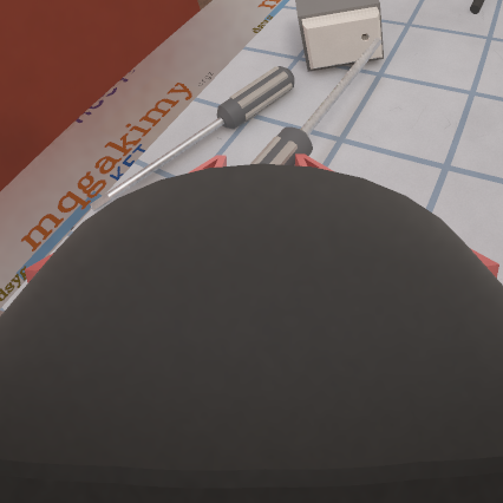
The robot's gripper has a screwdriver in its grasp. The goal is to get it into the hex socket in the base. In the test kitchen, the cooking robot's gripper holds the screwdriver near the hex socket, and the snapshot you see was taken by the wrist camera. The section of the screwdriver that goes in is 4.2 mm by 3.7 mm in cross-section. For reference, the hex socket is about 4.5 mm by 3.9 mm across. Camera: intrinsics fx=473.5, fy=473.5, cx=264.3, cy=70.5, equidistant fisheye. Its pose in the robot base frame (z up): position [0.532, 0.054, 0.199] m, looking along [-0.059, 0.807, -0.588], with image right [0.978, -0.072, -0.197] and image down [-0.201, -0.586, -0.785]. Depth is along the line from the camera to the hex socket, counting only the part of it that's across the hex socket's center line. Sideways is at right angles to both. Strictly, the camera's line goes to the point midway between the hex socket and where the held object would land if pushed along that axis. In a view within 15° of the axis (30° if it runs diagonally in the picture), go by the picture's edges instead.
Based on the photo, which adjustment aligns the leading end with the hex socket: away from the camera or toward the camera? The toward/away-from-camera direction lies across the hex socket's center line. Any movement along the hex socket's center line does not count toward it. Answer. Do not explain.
away
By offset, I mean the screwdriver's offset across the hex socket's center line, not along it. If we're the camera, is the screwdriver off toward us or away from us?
toward us
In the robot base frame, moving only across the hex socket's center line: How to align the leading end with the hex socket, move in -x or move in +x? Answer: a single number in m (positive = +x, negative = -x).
-0.0049
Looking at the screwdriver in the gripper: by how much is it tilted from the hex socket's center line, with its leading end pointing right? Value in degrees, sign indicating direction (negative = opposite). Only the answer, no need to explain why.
+32
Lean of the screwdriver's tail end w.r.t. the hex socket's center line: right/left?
left
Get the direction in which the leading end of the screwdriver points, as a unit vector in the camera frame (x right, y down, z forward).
[0.55, -0.52, 0.65]
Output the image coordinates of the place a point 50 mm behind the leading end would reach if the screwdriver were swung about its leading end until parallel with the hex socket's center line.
(402, 105)
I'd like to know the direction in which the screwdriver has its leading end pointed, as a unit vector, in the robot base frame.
[0.61, 0.79, -0.08]
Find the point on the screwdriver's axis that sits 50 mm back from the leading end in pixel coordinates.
(333, 96)
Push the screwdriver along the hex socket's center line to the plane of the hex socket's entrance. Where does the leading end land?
(373, 28)
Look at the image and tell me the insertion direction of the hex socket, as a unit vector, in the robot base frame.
[0.06, 1.00, 0.00]
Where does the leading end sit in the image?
(378, 40)
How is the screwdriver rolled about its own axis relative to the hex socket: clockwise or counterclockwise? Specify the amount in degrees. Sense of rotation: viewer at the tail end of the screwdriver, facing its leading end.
Can't tell exactly from this view: probably between 18° clockwise and 24° counterclockwise. I'd look again from closer, or from another side.
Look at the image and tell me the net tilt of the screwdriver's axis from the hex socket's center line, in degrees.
34°
